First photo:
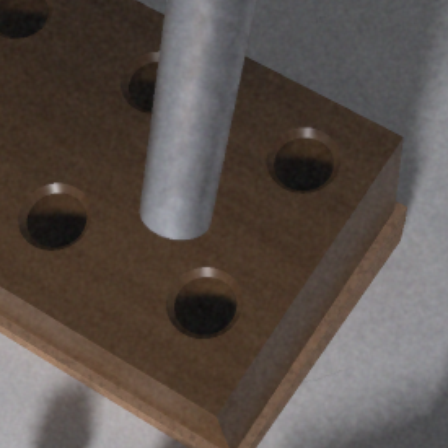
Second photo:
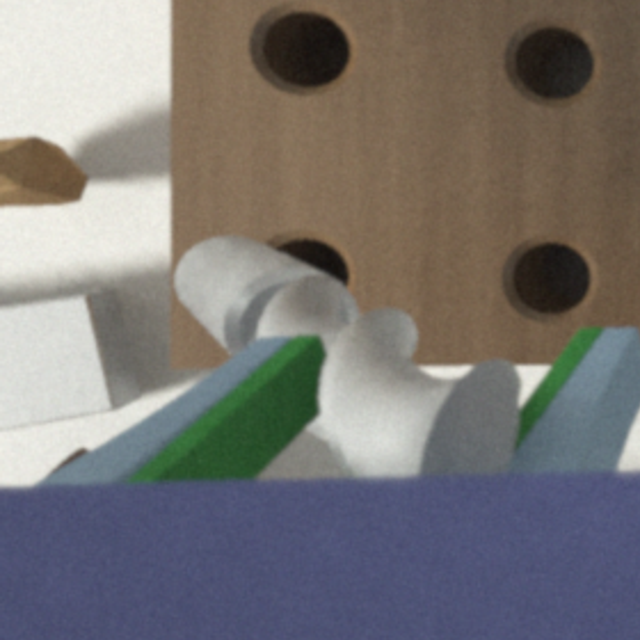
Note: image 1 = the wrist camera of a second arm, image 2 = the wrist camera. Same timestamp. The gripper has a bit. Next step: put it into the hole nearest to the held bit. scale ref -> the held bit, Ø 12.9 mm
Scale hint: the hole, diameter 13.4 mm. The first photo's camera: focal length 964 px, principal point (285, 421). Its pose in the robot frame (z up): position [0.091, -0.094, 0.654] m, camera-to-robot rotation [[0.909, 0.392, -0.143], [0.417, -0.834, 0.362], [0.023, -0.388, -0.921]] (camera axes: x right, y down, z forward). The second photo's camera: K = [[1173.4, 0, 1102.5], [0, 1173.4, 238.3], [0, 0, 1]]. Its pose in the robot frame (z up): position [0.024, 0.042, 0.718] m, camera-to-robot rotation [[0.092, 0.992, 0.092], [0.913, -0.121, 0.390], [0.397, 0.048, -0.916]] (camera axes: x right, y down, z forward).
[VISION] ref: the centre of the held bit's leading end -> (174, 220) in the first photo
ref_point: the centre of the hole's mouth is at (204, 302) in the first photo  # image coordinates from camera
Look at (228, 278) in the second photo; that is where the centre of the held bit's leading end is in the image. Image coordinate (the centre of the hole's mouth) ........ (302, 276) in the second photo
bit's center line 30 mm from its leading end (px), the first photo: (199, 73)
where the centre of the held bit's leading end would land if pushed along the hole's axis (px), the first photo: (198, 293)
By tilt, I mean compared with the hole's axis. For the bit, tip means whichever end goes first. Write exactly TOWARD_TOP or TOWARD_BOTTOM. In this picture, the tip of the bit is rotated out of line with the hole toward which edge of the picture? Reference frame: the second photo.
TOWARD_TOP
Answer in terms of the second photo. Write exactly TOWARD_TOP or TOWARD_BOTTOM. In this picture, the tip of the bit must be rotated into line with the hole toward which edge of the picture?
TOWARD_BOTTOM
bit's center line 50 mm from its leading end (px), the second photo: (285, 318)
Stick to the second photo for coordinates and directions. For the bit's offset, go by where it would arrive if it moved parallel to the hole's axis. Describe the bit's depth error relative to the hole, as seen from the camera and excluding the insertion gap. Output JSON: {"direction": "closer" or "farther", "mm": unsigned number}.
{"direction": "closer", "mm": 1.6}
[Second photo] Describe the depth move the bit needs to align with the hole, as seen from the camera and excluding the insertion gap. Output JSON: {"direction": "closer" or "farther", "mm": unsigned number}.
{"direction": "farther", "mm": 1.6}
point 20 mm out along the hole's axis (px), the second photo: (254, 286)
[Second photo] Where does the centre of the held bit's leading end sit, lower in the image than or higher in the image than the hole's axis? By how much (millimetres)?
higher, 1.9 mm
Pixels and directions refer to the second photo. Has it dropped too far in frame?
No
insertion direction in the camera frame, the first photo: [0.05, 0.28, 0.96]
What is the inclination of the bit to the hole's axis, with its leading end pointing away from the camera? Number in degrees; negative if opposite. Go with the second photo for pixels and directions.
+26
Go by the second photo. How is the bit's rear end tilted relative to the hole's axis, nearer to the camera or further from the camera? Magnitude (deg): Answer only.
nearer, 26°
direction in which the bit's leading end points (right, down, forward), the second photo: [-0.68, -0.07, 0.73]
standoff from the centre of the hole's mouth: 31.9 mm
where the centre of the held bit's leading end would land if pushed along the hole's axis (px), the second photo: (310, 264)
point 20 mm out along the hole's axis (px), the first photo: (191, 260)
